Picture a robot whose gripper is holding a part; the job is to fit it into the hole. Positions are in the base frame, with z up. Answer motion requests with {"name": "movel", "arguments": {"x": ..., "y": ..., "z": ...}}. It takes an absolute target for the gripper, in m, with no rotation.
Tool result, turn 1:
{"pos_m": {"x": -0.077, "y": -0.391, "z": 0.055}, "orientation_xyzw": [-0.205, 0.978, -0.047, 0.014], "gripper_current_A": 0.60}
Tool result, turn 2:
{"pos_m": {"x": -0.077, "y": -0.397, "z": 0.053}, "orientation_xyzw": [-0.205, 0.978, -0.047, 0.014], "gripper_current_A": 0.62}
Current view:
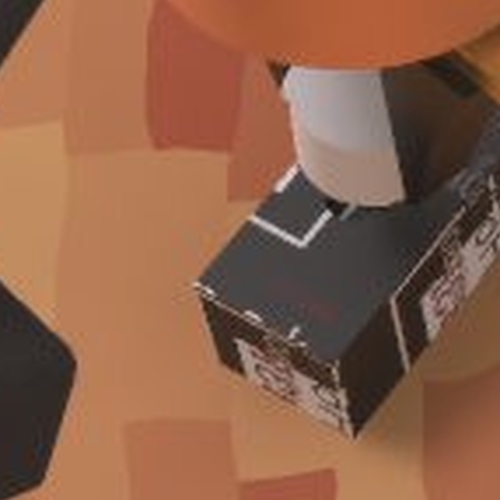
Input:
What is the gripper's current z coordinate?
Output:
0.053

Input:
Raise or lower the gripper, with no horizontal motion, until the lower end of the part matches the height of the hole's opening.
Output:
{"name": "movel", "arguments": {"x": -0.077, "y": -0.397, "z": 0.046}}

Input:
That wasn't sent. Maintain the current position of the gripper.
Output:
{"name": "movel", "arguments": {"x": -0.077, "y": -0.397, "z": 0.053}}
